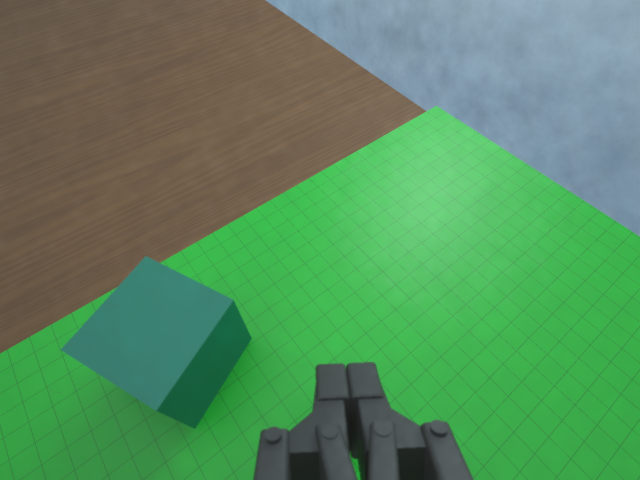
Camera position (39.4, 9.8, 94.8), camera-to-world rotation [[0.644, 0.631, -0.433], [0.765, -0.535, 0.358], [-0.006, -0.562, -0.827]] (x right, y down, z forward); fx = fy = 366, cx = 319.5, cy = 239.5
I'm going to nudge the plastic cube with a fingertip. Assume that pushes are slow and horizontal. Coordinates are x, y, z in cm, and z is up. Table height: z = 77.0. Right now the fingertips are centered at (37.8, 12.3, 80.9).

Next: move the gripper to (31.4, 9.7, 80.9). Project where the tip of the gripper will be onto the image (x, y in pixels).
(193, 308)

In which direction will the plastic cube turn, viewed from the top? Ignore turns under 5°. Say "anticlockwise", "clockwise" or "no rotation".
anticlockwise

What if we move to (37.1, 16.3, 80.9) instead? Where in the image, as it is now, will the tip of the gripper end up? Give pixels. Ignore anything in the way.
(406, 309)
